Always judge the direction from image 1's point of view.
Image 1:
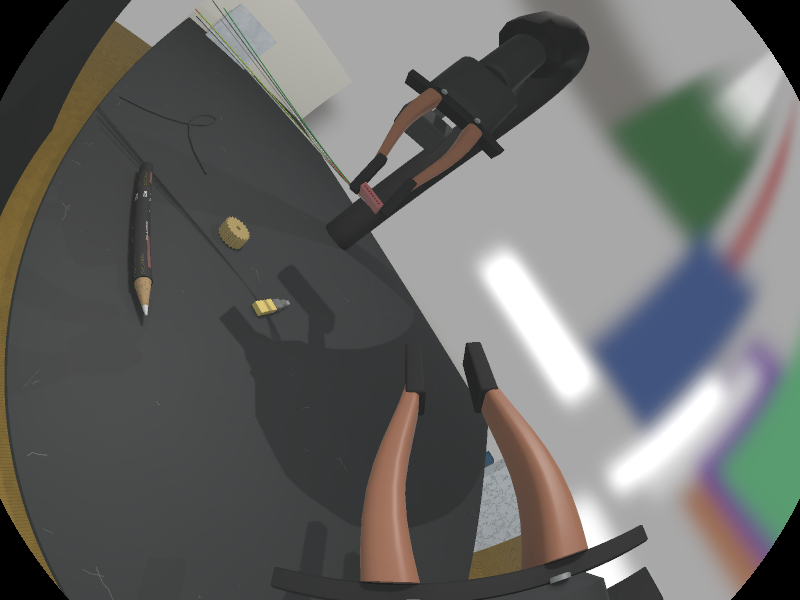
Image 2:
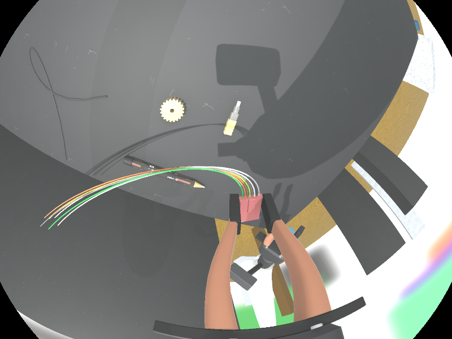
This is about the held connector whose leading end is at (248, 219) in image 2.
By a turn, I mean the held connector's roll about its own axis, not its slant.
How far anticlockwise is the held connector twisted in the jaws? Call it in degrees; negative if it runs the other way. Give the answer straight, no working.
-13
